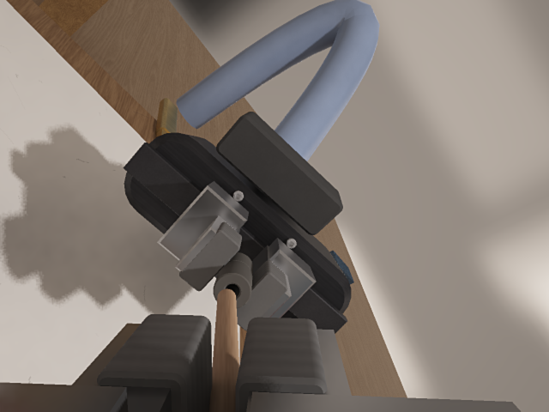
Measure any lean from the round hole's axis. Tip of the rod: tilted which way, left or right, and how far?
5° to the left

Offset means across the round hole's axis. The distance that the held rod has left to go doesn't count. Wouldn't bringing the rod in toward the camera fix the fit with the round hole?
No
